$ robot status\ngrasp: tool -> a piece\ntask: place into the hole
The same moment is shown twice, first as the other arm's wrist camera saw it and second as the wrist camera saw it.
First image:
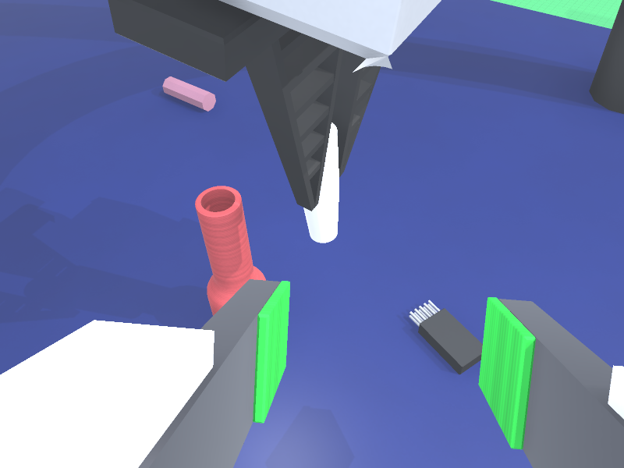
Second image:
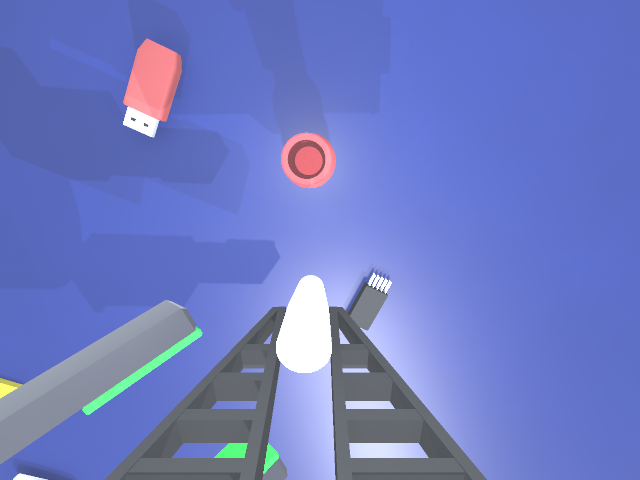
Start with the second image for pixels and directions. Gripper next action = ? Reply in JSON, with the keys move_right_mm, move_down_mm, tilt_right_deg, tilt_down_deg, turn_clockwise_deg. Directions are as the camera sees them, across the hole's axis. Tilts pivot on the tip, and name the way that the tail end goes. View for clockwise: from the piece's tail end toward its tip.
{"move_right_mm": -1.0, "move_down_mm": -40.2, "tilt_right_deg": 2, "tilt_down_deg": 2, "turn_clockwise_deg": 0}

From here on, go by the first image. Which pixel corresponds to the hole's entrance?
(218, 200)

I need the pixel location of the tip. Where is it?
(323, 232)

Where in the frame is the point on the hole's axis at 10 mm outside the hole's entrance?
(213, 177)

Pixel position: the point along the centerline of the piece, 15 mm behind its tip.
(320, 196)

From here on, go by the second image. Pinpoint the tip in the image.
(310, 287)

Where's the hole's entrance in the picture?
(306, 159)

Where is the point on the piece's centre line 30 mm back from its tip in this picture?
(305, 331)

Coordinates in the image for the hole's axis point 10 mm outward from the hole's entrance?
(305, 159)

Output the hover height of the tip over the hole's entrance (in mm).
3.0 mm

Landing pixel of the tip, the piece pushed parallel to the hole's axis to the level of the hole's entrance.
(310, 284)

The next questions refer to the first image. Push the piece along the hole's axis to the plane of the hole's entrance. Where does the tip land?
(323, 239)

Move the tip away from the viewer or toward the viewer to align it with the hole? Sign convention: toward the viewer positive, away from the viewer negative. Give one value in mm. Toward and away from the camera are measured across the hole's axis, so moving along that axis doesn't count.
-24.3

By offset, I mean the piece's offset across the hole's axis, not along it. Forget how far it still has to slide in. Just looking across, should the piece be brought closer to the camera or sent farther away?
farther away
